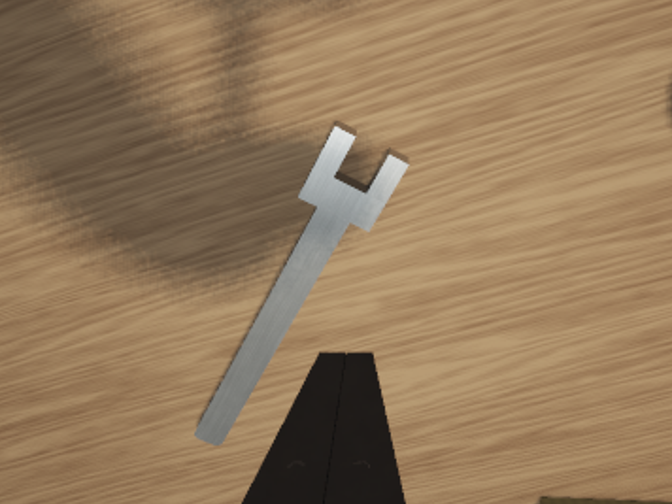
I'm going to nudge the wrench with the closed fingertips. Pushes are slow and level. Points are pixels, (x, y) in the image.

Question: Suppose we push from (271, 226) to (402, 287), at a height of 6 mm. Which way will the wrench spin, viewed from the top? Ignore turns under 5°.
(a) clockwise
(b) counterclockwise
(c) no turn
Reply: a
